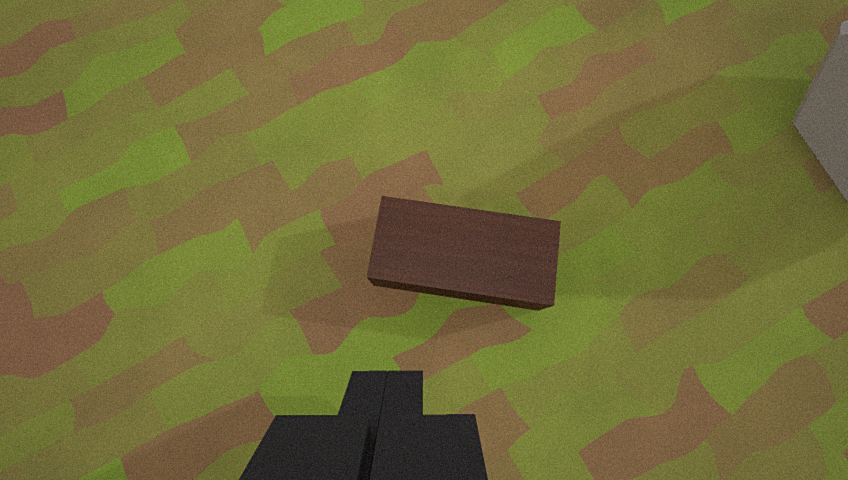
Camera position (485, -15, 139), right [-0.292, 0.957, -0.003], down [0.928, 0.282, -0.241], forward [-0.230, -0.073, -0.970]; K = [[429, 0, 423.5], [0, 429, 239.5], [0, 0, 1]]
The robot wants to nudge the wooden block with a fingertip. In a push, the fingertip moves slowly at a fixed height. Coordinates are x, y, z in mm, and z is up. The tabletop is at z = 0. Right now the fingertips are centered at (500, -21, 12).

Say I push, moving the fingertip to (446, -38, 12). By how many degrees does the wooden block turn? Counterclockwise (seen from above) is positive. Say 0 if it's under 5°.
-51

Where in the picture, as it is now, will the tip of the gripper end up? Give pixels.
(392, 203)

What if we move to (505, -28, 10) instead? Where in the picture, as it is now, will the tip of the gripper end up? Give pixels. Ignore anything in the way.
(360, 403)

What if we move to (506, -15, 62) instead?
(389, 479)

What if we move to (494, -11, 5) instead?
(428, 382)
